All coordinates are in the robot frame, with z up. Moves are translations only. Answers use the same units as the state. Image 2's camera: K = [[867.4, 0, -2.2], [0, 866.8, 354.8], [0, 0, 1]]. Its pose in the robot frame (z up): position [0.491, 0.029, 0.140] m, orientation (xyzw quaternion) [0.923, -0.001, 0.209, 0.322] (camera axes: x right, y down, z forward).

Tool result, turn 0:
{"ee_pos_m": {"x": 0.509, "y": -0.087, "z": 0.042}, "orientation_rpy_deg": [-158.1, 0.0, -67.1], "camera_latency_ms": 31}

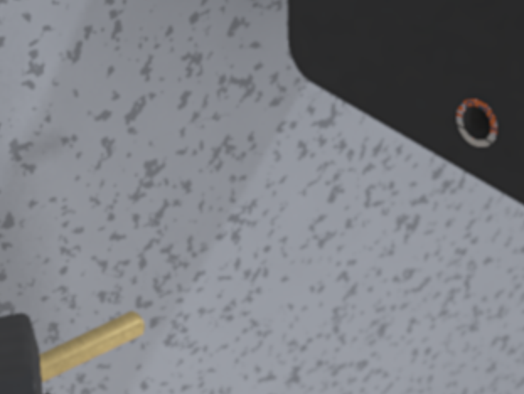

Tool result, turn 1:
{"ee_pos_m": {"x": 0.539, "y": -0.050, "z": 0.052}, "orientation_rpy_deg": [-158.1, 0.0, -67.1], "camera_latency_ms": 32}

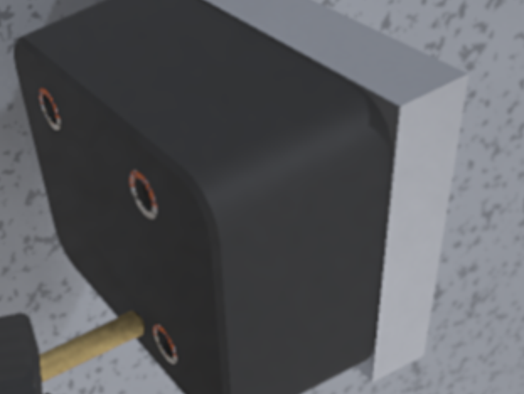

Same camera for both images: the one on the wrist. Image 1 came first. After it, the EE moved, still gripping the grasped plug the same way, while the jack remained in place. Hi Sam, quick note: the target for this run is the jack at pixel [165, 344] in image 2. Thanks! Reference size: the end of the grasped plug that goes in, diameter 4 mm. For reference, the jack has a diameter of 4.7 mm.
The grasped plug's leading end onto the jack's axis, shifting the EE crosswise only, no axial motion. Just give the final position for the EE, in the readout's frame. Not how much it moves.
{"x": 0.540, "y": -0.051, "z": 0.057}
